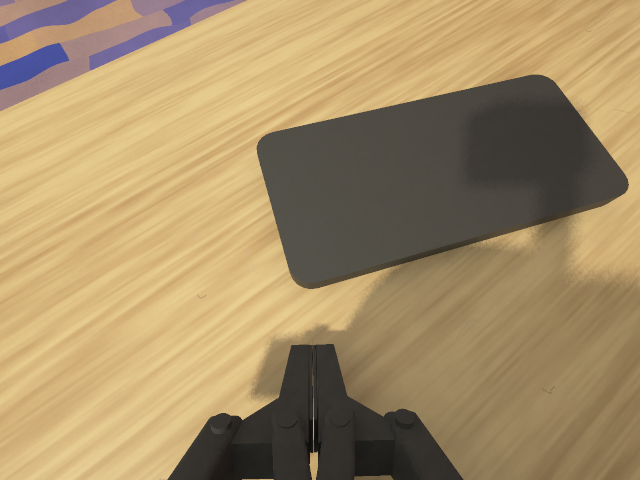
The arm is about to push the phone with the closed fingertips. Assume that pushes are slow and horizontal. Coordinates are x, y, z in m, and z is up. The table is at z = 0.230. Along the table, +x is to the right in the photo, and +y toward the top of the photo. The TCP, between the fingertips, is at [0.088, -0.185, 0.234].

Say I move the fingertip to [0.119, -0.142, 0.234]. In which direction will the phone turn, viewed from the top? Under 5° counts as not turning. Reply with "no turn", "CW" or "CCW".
CW
